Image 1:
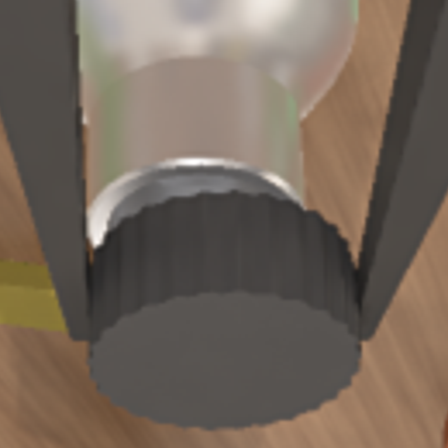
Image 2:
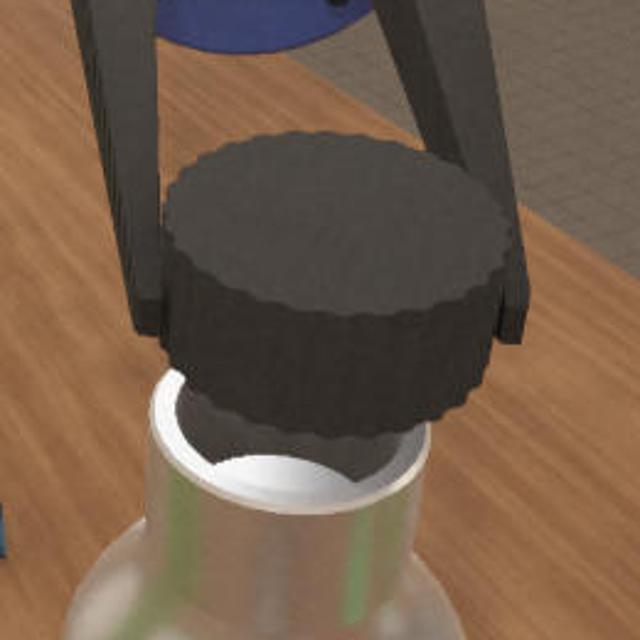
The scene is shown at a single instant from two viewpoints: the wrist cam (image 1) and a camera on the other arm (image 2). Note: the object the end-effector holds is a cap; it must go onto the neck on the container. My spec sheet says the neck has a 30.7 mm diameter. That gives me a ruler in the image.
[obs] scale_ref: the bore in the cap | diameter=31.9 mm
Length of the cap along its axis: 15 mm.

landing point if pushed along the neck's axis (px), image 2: (314, 395)
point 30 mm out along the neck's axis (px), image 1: (201, 419)
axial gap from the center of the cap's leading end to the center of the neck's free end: 9 mm
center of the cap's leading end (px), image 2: (321, 331)
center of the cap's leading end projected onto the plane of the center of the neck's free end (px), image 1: (219, 217)
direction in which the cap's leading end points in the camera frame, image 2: [-0.01, 0.83, 0.55]
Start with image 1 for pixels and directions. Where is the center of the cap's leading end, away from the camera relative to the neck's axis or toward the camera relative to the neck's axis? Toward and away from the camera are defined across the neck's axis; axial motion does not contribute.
toward
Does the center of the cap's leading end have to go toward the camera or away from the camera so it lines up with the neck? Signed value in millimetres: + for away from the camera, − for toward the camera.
3
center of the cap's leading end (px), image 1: (220, 270)
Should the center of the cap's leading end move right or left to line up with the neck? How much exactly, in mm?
left, 3 mm
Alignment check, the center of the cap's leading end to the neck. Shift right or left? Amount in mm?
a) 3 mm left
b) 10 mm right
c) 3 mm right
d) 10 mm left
a
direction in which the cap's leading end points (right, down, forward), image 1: [0.00, -0.87, 0.50]
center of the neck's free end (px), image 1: (196, 230)
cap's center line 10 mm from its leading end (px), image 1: (222, 333)
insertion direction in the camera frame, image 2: [-0.01, 0.83, 0.55]
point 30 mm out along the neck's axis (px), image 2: (313, 177)
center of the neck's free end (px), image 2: (289, 413)
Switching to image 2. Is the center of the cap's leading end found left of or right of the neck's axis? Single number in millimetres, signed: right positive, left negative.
2
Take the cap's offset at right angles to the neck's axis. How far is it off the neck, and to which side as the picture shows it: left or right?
2 mm to the right
